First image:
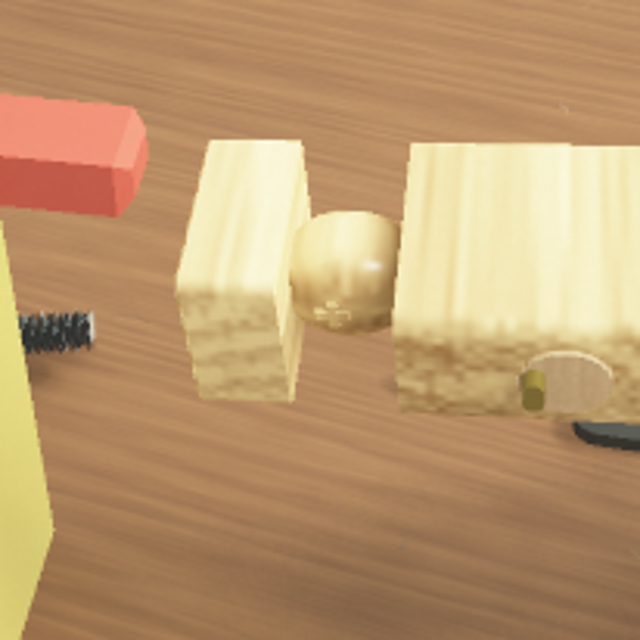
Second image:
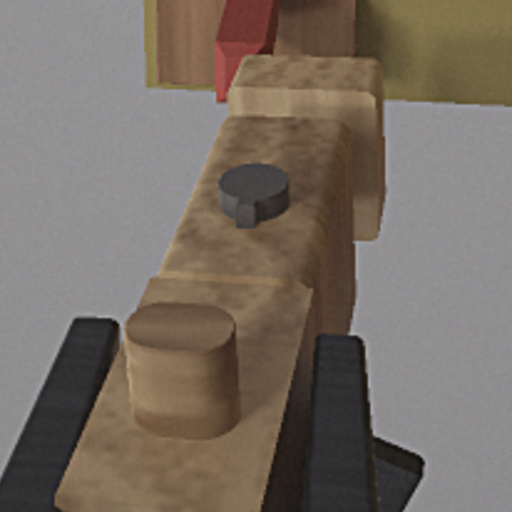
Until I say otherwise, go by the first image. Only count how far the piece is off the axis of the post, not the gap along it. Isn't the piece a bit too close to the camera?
No

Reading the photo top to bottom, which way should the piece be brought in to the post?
Toward the top

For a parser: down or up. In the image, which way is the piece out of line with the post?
down

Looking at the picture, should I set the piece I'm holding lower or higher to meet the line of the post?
higher

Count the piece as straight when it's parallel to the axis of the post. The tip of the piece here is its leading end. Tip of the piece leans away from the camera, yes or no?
Yes

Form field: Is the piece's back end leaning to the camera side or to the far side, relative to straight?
The back end leans 3° to the camera side.

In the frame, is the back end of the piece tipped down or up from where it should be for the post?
up
